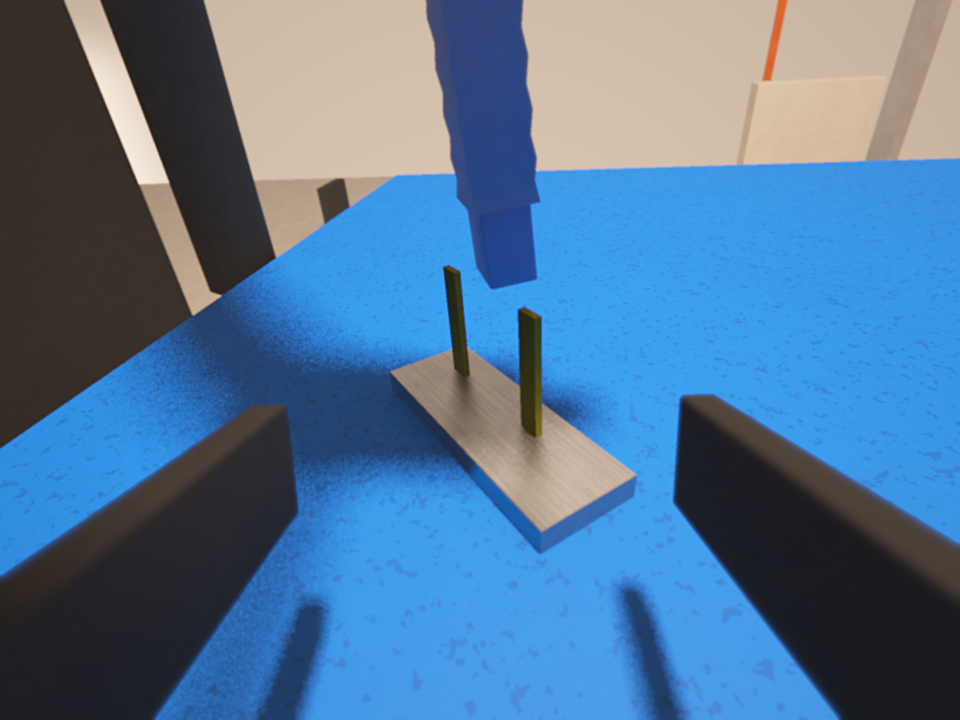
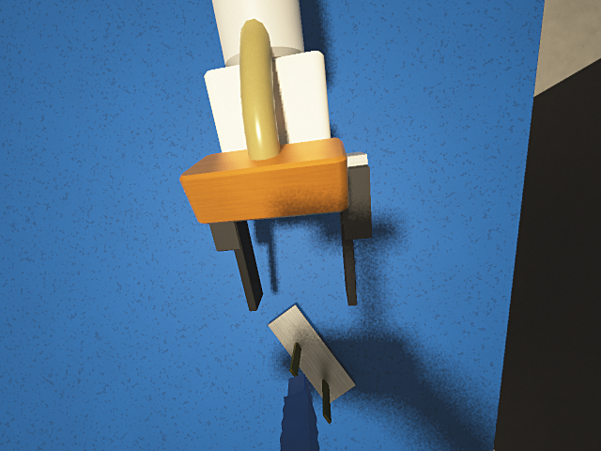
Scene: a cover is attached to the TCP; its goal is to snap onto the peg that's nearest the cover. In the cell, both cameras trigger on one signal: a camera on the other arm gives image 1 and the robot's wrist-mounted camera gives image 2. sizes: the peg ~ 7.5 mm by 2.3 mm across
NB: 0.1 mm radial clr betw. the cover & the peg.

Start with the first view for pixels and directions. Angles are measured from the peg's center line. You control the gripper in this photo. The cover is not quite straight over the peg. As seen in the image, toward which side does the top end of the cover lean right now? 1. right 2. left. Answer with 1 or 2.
2
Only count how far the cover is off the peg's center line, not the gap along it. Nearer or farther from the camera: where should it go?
nearer
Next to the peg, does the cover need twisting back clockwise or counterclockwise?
counterclockwise
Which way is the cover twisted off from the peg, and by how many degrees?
Clockwise, 19°
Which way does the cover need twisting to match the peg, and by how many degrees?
Counterclockwise, 19°
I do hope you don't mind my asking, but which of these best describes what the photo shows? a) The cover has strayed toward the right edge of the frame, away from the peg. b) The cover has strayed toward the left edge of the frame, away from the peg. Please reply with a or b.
b
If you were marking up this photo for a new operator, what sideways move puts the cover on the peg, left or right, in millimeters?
Right, 5.8 mm
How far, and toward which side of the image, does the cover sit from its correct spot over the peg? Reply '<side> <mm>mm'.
left 5.8mm
